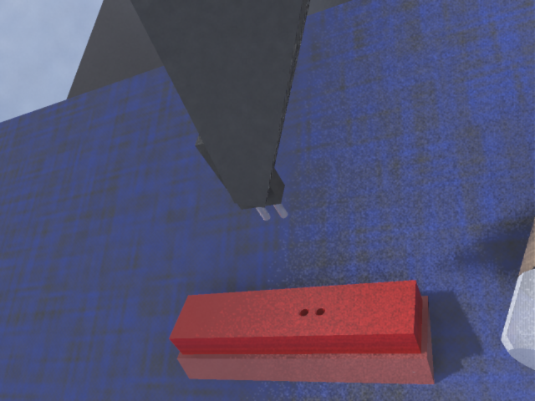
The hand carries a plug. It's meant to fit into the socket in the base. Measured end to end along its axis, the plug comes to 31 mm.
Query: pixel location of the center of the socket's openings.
(311, 311)
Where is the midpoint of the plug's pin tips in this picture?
(275, 216)
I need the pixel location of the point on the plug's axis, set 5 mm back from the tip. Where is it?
(267, 204)
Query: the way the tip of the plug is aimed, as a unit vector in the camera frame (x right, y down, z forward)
[0.42, 0.62, 0.66]
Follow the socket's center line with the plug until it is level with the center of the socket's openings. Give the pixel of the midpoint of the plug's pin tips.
(316, 294)
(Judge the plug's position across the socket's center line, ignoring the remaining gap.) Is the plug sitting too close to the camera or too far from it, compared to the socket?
Too far
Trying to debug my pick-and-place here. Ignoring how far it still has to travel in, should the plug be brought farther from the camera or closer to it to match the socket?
Closer
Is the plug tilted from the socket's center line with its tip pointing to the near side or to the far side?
far side
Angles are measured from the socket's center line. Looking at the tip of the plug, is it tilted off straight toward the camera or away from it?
Away
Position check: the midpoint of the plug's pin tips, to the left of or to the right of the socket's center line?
right
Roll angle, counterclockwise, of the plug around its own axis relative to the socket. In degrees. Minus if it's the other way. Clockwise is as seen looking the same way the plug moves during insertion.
0
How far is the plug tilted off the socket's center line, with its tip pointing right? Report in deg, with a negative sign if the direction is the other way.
5
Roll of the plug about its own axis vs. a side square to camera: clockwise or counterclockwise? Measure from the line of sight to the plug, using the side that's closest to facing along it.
clockwise
